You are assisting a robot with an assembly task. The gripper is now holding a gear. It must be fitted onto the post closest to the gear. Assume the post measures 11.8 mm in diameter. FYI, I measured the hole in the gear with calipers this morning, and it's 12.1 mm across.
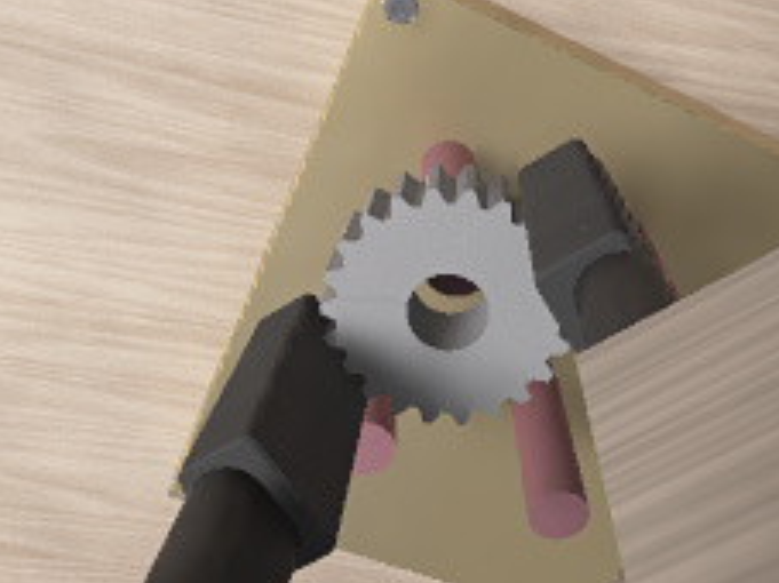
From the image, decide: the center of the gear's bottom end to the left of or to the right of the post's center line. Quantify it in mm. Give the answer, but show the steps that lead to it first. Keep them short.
Leading end at (450, 278), post at (457, 265)
Gap along the axis ≈ 4.3 mm
Pushed straight on, it lands at (449, 265)
Its miss has a component of 8.2 px to the left
Scale that way ≈ 6.16 px/mm
Offset = 8.2 / 6.16 = 1.3 mm
So: 1.3 mm left
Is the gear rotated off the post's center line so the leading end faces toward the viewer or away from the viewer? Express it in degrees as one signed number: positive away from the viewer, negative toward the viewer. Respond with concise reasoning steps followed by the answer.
Leading end at (450, 278)
10 mm back along its center line: (448, 301)
If it were straight, that would be at (452, 308)
The difference has a component of 6.9 px toward the viewer
At about 5.88 px/mm, that's 6.9 / 5.88 = 1.2 mm
Its back end leans asin(1.2 / 10) = 7° that way, so its leading end points away from the viewer
So: 7
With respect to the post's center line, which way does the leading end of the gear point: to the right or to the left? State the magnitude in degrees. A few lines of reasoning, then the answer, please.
Leading end at (450, 278)
10 mm back along its center line: (448, 301)
If it were straight, that would be at (452, 308)
The difference has a component of 3.3 px to the left
At about 6.71 px/mm, that's 3.3 / 6.71 = 0.5 mm
Its back end leans asin(0.5 / 10) = 3° that way, so its leading end points to the right
So: 3° right
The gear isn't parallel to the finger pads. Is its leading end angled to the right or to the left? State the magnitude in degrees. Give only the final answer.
0°
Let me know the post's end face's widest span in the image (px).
73
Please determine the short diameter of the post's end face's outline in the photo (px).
65
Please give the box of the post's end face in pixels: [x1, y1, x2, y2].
[421, 231, 493, 297]
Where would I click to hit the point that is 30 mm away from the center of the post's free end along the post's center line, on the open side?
(466, 363)
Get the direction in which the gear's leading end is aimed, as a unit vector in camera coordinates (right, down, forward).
[0.01, -0.39, 0.92]
